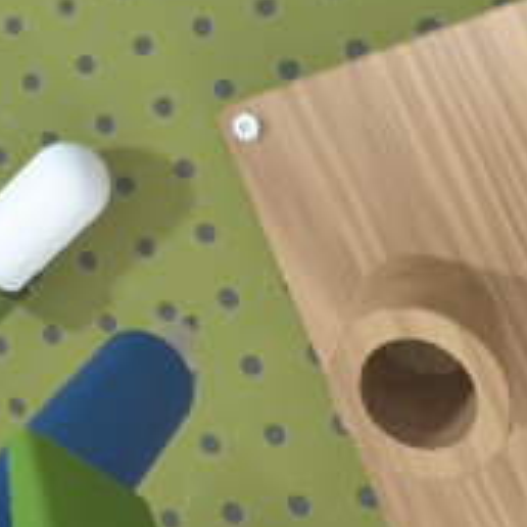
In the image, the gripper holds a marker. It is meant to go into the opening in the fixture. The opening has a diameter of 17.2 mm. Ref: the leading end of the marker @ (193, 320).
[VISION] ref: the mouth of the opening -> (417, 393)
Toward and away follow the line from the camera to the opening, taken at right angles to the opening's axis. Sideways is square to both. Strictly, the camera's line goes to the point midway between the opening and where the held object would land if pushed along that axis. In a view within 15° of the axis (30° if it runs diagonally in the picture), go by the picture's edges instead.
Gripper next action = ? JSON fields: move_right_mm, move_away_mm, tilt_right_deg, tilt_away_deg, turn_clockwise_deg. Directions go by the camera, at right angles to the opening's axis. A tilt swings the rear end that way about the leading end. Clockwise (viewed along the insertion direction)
{"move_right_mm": 31.4, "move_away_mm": 6.4, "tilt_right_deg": 2, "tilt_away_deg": -8, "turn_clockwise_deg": 0}
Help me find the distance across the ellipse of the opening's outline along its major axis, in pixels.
127
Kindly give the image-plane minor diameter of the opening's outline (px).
103
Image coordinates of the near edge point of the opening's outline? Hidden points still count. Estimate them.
(438, 346)
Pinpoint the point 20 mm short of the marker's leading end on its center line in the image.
(142, 381)
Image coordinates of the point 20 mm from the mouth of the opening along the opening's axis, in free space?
(411, 440)
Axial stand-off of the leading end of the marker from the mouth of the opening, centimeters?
3.69 cm
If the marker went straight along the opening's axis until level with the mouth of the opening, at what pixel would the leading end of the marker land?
(243, 261)
